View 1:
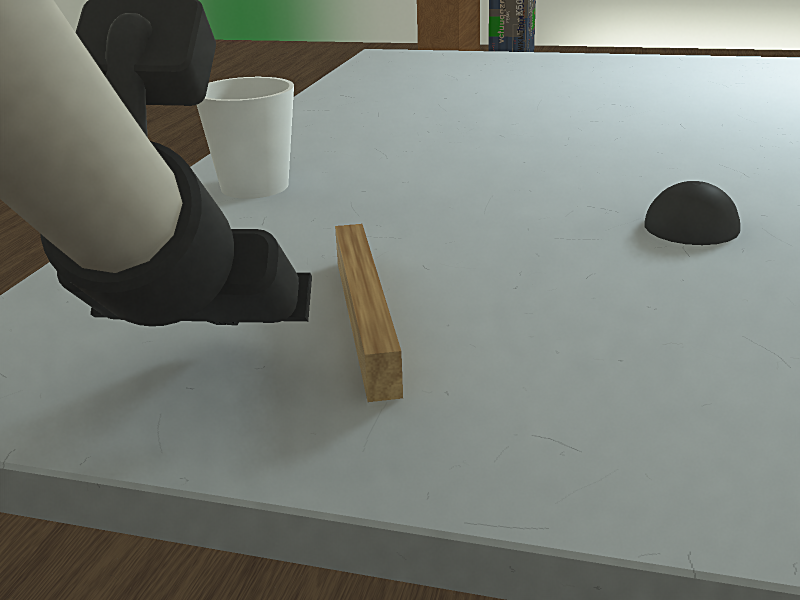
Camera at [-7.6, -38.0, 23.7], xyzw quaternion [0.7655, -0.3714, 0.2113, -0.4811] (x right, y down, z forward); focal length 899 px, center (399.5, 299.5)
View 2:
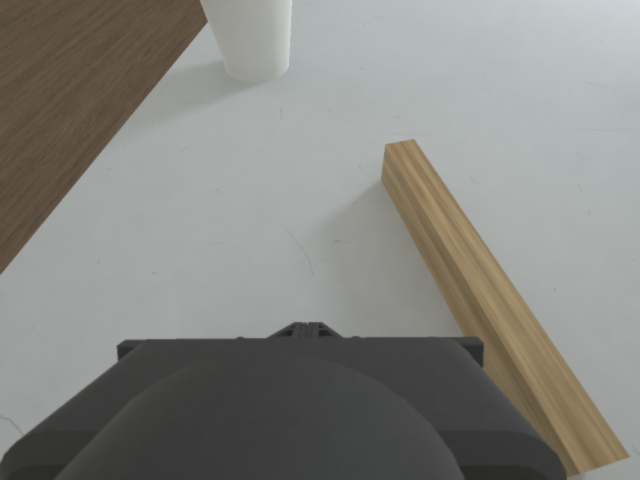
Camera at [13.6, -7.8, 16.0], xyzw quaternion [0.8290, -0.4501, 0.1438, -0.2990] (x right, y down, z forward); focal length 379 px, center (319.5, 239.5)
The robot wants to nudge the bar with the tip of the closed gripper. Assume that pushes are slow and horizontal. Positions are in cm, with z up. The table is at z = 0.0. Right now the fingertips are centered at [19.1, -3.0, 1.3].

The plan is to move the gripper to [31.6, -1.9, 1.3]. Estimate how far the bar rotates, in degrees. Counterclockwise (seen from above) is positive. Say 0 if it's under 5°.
-15

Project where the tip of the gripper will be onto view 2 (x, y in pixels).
[411, 155]

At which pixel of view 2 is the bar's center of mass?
[463, 270]

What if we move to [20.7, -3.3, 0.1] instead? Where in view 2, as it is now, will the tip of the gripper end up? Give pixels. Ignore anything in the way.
[333, 313]

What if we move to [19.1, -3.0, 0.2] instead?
[308, 336]

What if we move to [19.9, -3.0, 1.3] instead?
[318, 311]

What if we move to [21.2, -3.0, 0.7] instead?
[334, 297]

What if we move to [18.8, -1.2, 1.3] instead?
[269, 309]

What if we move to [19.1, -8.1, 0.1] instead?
[415, 404]

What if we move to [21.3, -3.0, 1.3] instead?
[336, 287]
